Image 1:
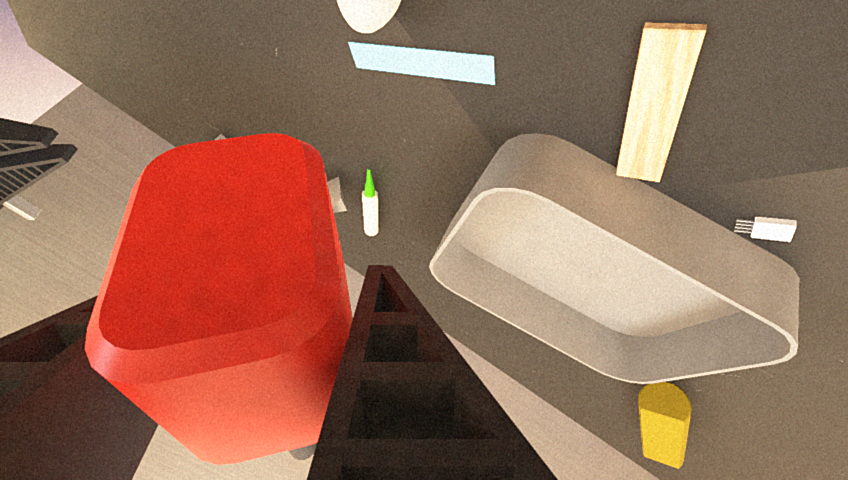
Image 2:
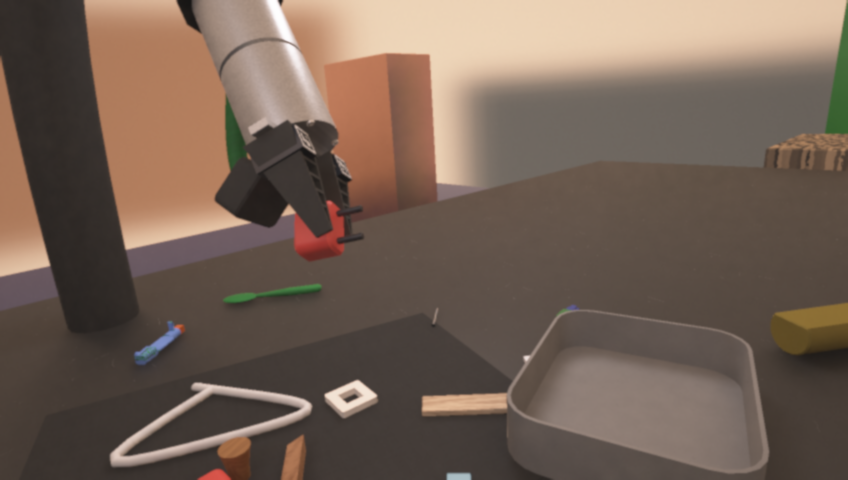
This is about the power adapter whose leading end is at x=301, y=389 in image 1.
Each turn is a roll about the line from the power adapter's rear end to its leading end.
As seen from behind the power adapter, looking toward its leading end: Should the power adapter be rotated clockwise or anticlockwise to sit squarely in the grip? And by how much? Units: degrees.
Clockwise, 14°
